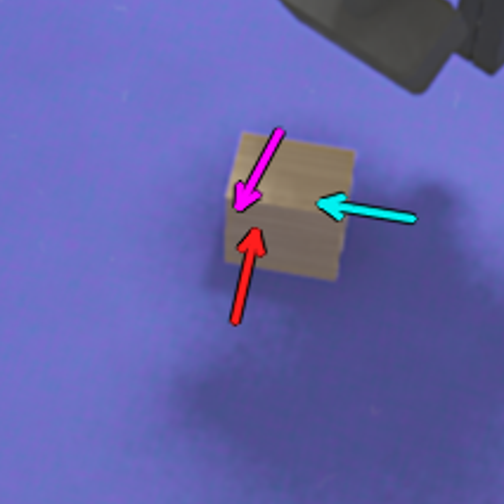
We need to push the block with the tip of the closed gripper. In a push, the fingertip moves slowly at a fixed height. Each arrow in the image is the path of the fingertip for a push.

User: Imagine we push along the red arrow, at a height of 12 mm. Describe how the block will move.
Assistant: It slides, and turns clockwise by about 30° (seen from above).
